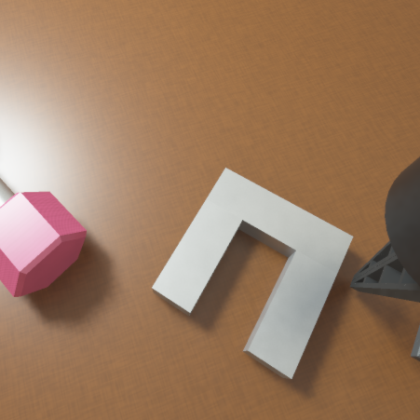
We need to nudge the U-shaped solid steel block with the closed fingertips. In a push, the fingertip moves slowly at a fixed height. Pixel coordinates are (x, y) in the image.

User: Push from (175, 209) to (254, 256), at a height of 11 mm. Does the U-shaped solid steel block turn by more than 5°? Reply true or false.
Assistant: false
